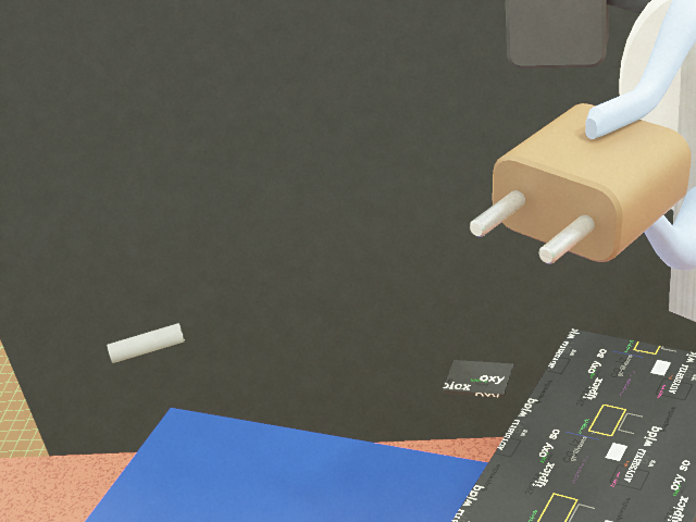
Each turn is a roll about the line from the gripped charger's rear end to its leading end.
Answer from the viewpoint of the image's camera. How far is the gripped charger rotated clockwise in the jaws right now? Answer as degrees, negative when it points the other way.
+5.6

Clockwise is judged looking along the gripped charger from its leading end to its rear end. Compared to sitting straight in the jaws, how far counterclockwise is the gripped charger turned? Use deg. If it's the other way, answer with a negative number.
-5.6

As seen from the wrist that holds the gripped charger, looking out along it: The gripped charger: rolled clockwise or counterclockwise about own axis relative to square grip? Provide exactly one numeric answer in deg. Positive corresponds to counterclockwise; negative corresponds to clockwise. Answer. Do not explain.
+5.6

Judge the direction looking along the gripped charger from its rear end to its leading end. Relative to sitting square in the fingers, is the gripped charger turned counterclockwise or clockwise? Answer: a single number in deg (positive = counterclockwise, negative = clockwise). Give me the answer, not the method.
+5.6
